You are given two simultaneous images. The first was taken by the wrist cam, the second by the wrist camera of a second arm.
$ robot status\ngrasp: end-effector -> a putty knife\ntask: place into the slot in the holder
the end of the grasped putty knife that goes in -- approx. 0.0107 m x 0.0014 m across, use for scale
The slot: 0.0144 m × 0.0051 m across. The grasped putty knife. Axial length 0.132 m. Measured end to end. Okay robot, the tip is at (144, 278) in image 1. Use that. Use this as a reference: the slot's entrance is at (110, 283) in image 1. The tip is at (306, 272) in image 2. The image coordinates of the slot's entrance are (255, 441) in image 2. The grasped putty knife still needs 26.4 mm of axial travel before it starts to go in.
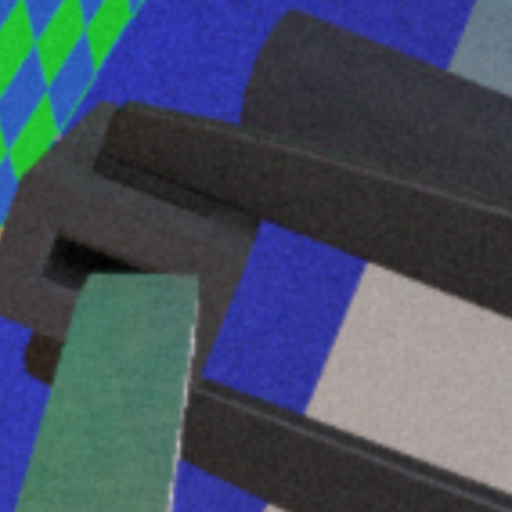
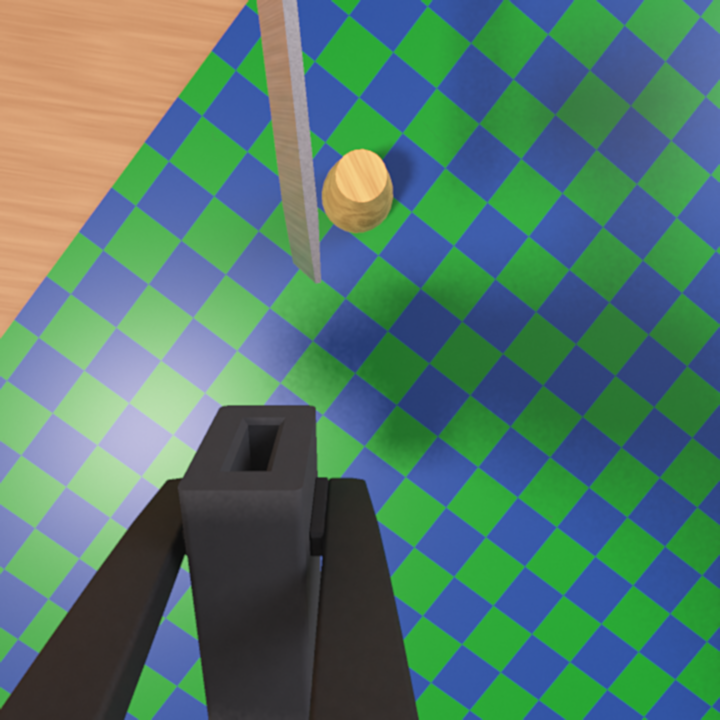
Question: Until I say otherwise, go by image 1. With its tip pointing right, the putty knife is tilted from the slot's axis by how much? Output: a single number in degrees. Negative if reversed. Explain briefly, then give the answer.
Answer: Tip at (144, 278)
30 mm back along its center line: (118, 394)
If it were straight, that would be at (97, 359)
The difference has a component of 20.5 px right
At about 12.32 px/mm, that's 20.5 / 12.32 = 1.7 mm
Its back end leans asin(1.7 / 30) = 3° that way, so its tip points left
Final answer: -3

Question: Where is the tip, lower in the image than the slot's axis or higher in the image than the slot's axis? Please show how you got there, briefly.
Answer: Tip at (144, 278), slot at (110, 283)
Gap along the axis ≈ 26.4 mm
Pushed straight in, it lands at (175, 223)
Its miss has a component of 60.3 px up in the image
Scale that way ≈ 9.29 px/mm
Offset = 60.3 / 9.29 = 6.5 mm
Final answer: higher

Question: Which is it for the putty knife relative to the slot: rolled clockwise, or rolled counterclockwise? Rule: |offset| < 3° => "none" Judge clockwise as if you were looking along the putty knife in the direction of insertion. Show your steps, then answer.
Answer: Across its tip, its midline runs from (90, 277) to (197, 278)
Matched to the slot, that would run from (93, 258) to (194, 297)
So it's rolled about 21° counterclockwise
Final answer: counterclockwise

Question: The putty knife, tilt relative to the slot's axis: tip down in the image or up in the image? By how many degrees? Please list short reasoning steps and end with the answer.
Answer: Tip at (144, 278)
30 mm back along its center line: (118, 394)
If it were straight, that would be at (97, 359)
The difference has a component of 35.1 px down in the image
At about 12.01 px/mm, that's 35.1 / 12.01 = 2.9 mm
Its back end leans asin(2.9 / 30) = 6° that way, so its tip points up in the image
Final answer: up, 6°

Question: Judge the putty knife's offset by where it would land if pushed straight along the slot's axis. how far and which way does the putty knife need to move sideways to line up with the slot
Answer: 7.2 mm left

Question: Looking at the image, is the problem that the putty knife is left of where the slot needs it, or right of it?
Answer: It's right of it.
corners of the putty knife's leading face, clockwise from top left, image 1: (90, 273), (197, 275), (197, 282), (90, 280)
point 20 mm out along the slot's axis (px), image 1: (81, 328)
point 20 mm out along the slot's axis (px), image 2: (246, 311)
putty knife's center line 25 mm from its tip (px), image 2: (280, 46)
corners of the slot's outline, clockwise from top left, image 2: (247, 419), (279, 419), (265, 467), (228, 467)
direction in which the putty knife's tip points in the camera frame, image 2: [0.07, 0.90, 0.43]
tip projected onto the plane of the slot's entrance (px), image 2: (312, 456)

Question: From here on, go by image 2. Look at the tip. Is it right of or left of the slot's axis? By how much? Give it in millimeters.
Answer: right, 8.0 mm

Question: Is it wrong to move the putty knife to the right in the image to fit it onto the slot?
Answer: Yes
